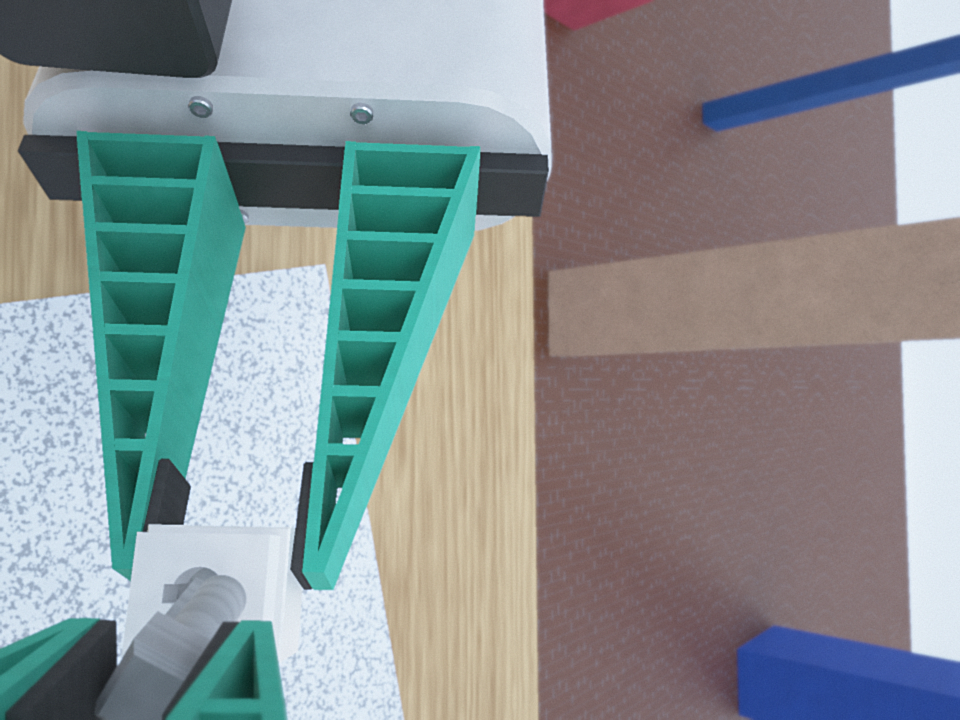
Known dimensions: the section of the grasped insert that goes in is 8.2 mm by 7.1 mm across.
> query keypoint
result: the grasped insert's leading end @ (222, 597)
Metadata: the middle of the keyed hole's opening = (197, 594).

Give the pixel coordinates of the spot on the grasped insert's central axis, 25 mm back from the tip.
(156, 691)
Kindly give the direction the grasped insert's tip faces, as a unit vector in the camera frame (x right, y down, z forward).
[-0.04, -0.10, 0.99]
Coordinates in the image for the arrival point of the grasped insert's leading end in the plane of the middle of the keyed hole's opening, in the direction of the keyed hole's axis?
(233, 596)
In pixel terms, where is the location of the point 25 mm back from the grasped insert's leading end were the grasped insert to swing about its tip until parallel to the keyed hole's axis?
(160, 607)
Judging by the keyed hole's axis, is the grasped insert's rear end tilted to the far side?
Yes
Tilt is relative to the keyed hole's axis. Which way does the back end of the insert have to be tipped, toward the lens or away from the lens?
Toward the lens
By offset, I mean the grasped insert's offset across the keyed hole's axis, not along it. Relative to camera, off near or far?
Near
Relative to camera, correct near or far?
Far
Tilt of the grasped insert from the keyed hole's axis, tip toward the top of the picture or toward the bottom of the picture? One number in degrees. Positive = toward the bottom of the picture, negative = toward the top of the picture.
-21
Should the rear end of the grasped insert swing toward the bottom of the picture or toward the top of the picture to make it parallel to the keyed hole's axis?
Up
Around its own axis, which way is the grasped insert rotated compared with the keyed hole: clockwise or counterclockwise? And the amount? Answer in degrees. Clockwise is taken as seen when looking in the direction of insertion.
Clockwise, 29°
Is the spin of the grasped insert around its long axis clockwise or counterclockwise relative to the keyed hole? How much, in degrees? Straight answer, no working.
Clockwise, 29°
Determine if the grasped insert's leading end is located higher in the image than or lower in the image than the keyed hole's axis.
Lower
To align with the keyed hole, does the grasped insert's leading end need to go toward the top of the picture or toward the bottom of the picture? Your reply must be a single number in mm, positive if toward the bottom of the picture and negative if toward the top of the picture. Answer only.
-1.0
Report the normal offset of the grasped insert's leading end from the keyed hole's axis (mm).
5.4 mm
